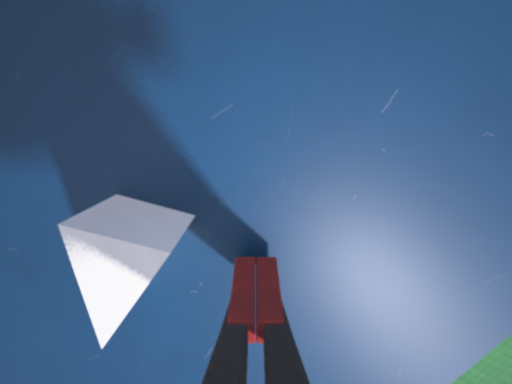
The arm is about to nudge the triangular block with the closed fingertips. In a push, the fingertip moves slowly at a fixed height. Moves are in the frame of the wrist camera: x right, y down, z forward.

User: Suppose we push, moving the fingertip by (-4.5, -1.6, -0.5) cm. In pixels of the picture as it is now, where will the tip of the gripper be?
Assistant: (153, 233)

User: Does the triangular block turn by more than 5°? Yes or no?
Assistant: Yes
